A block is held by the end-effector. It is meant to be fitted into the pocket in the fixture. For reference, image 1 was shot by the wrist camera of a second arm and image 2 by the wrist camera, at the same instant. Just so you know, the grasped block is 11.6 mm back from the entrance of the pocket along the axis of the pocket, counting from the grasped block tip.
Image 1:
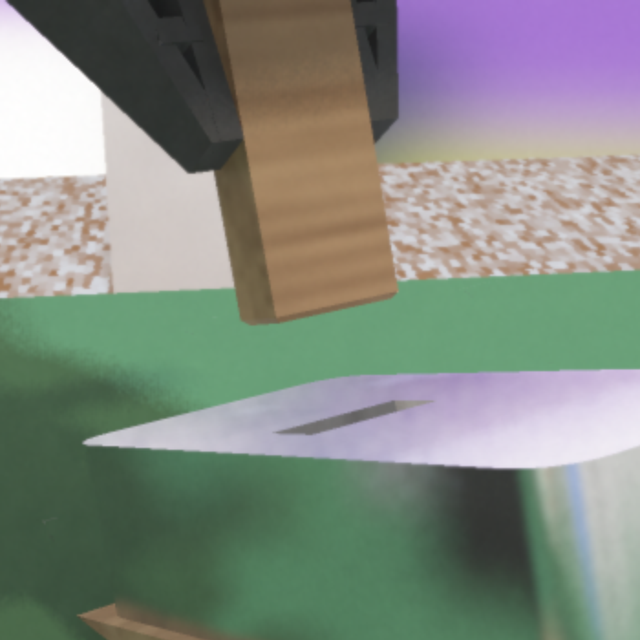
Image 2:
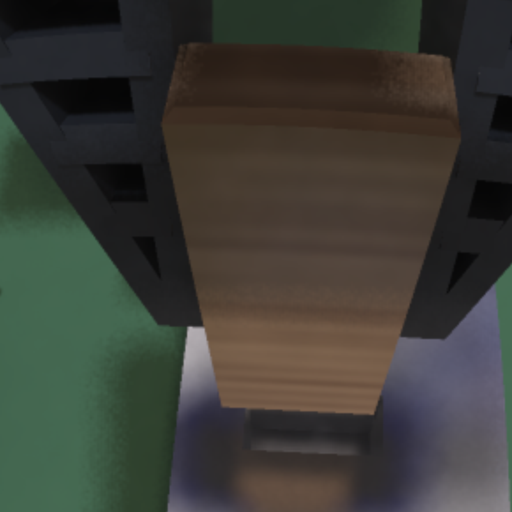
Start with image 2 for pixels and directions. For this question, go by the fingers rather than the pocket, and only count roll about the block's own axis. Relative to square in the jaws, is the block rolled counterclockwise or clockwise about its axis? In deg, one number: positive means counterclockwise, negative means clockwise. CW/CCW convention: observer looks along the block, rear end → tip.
0
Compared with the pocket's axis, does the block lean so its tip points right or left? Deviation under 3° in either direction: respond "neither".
neither
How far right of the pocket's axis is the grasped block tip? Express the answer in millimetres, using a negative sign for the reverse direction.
-2
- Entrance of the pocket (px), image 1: (355,416)
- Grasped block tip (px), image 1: (321,311)
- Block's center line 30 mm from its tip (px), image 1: (270,19)
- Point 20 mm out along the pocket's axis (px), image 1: (323,229)
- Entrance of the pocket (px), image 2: (313,422)
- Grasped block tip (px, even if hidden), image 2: (299,383)
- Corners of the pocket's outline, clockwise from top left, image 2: (246,388), (383,395), (382,456), (242,449)
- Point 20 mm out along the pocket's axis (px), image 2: (322,349)
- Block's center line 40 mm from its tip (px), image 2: (312,102)
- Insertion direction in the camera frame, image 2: [-0.01, 0.35, 0.94]
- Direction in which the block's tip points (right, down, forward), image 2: [-0.01, 0.35, 0.94]
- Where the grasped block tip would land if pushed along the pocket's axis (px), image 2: (297,421)
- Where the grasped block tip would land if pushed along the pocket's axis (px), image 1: (340,420)
